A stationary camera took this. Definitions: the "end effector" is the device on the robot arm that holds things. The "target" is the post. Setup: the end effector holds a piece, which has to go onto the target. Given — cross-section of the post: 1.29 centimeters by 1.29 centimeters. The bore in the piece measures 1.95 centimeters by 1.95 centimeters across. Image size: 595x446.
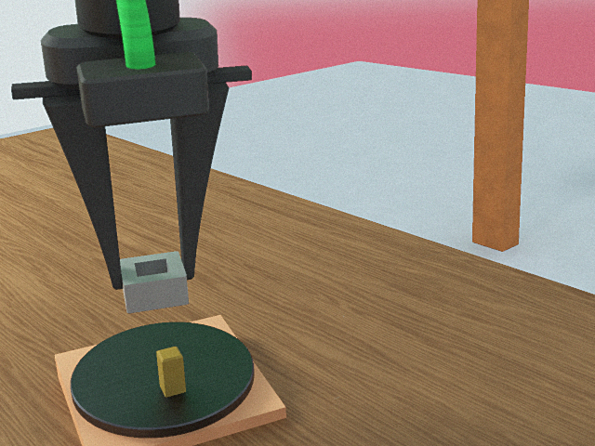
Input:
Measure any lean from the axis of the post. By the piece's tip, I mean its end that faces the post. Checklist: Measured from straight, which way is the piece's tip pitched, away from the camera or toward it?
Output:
The tip is pitched 2.1° toward the camera.
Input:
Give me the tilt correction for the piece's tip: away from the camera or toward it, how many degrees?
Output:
Away from the camera, 2.1°
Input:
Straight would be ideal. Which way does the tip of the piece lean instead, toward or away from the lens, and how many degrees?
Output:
Toward the lens, 2.1°
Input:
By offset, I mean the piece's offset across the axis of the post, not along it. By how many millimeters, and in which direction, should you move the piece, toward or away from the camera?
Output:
22.4 mm toward the camera
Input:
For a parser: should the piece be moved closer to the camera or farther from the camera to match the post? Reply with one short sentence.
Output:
It should be moved closer to the camera.
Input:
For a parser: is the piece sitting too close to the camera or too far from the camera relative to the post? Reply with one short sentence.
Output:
It is too far from the camera.
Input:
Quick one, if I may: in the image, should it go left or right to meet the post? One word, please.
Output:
right
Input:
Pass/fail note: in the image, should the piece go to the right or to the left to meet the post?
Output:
To the right
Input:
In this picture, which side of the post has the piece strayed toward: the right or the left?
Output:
It has strayed toward the left.
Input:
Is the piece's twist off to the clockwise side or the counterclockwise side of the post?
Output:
clockwise
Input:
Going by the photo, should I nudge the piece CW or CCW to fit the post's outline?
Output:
Nudge it 8.9° CCW.
